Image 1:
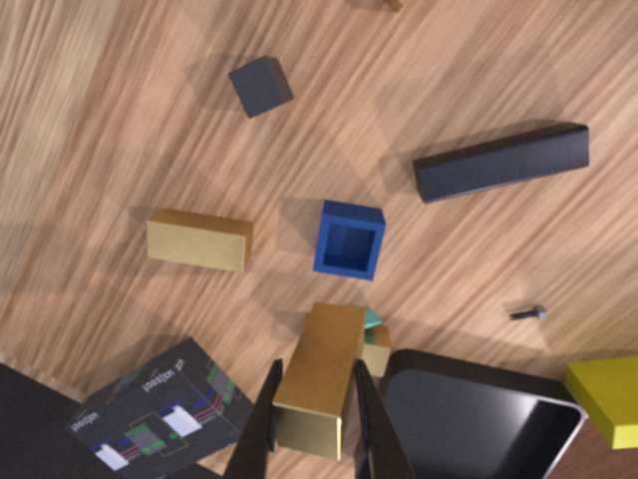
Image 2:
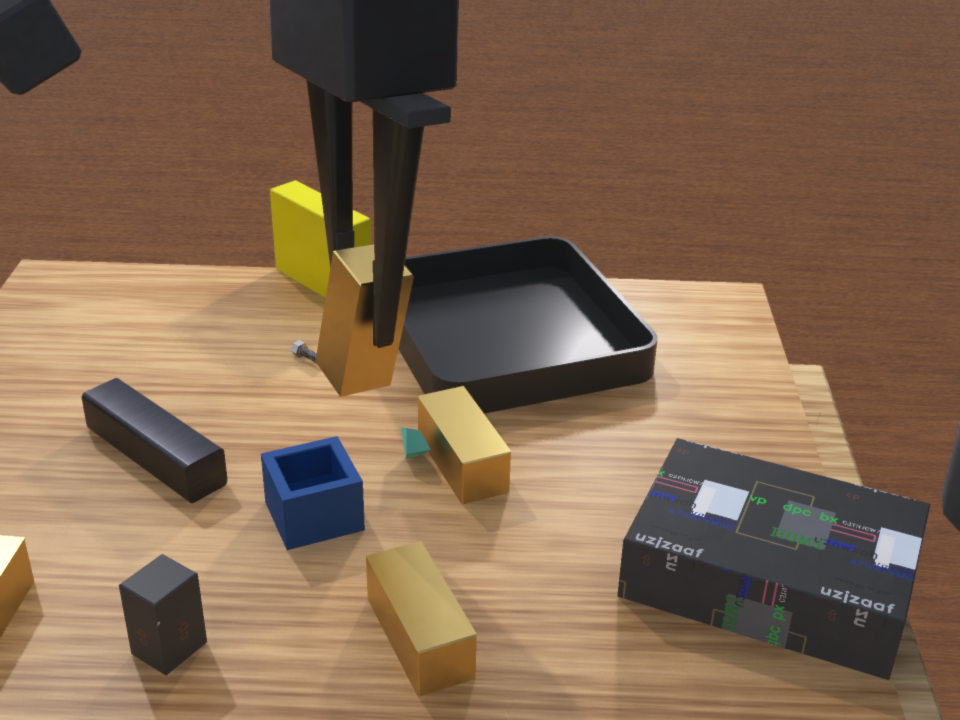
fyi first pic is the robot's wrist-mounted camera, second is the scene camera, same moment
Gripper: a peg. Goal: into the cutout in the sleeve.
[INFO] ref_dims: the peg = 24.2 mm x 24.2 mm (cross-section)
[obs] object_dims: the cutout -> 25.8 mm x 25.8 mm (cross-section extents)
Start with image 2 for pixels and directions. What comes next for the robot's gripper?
Swing the peg's back end 9.9° left and 7.5° away from the camera, pivoting on its tip. Twist it 8.8° clockwise, as seen from its back end. Move the peg 20.2 mm left and 5.3 mm towards the camera. Then push it straight in.
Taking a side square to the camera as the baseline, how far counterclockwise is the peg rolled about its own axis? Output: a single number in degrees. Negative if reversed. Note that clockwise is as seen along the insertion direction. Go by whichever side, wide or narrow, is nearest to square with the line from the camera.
33.7
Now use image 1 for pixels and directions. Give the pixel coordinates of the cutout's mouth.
(348, 248)
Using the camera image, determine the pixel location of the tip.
(340, 324)
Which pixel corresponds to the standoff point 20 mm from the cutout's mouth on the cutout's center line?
(348, 264)
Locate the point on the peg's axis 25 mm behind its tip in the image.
(328, 362)
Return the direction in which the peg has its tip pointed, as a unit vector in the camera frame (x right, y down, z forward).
[0.25, -0.47, 0.85]
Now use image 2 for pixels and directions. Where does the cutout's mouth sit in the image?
(311, 467)
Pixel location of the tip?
(352, 374)
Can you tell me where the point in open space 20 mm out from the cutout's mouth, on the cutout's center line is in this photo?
(308, 430)
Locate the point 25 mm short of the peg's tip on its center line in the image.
(361, 329)
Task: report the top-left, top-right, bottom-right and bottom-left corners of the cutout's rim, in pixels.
(274, 457), (330, 444), (347, 476), (290, 490)
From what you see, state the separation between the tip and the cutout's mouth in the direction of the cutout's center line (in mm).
44.2
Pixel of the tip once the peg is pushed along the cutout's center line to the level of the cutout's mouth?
(356, 456)
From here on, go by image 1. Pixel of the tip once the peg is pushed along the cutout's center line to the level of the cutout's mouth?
(341, 280)
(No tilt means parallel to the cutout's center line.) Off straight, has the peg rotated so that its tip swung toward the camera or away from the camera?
Toward the camera
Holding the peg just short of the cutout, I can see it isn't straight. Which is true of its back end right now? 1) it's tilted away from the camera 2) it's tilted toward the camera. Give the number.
1
